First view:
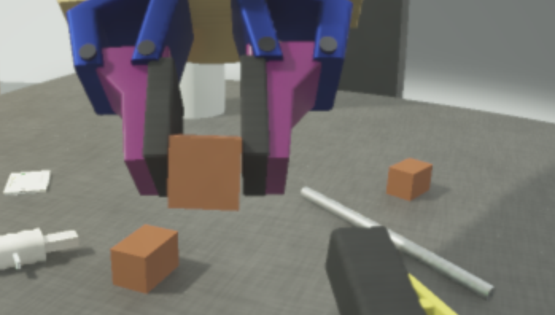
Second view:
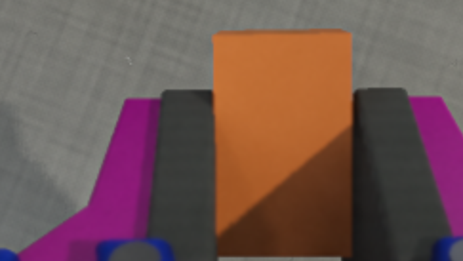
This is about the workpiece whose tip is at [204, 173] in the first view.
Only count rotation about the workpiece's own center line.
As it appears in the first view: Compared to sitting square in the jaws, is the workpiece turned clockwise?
Yes
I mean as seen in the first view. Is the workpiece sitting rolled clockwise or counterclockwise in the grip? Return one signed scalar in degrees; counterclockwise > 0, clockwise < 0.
-3.1
